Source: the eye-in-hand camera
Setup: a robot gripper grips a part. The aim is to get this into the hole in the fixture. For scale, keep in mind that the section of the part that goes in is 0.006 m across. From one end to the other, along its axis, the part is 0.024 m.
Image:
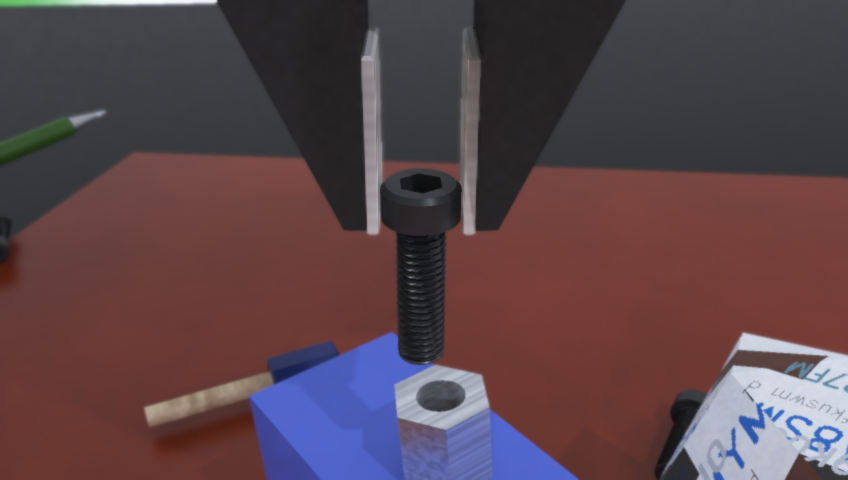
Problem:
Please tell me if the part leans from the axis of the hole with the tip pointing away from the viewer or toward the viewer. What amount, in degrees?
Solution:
1° away

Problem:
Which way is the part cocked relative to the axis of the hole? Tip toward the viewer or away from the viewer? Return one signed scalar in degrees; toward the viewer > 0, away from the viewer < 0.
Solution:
-1

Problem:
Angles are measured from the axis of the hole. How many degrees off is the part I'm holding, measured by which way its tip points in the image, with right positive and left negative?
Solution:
-4°

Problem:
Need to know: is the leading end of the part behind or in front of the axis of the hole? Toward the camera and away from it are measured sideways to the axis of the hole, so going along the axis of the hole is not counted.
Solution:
In front

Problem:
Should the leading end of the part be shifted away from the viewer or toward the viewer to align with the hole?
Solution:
Away
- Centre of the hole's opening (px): [440, 395]
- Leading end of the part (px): [420, 352]
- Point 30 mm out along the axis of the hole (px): [424, 198]
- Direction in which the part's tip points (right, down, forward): [0.00, 0.87, 0.49]
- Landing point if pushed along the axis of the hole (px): [427, 418]
